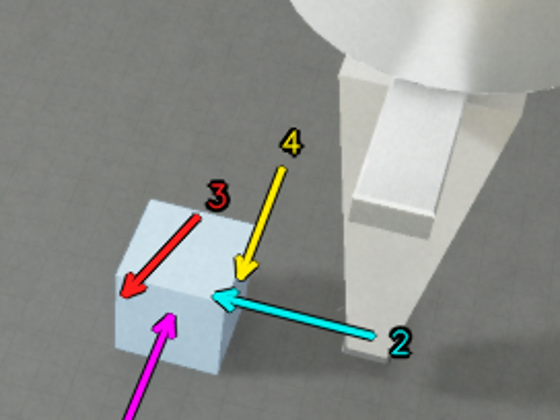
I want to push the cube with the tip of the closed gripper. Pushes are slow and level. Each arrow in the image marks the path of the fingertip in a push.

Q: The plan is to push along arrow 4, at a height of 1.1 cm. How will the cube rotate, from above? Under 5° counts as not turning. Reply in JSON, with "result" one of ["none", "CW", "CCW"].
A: {"result": "CW"}
